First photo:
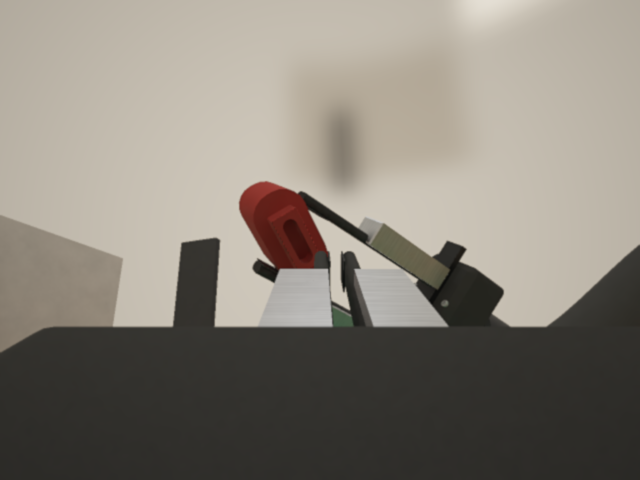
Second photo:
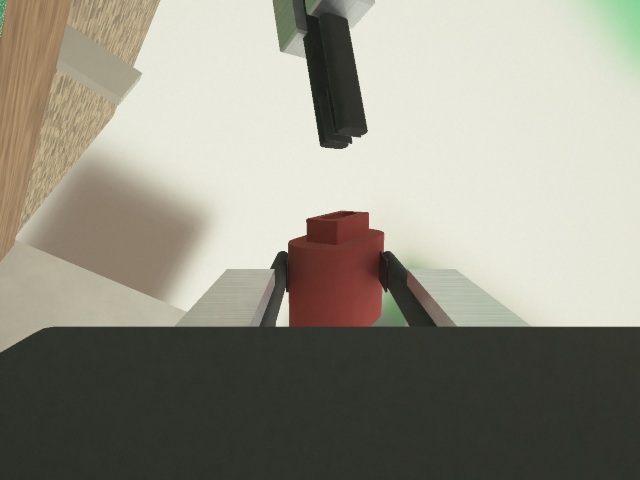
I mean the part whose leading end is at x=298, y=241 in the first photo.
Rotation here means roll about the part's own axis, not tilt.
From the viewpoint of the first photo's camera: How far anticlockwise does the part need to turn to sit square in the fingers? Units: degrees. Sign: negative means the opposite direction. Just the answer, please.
29.0
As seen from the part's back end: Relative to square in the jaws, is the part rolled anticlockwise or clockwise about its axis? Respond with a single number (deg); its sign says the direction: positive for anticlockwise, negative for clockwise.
29.0
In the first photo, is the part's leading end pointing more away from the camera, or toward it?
Toward
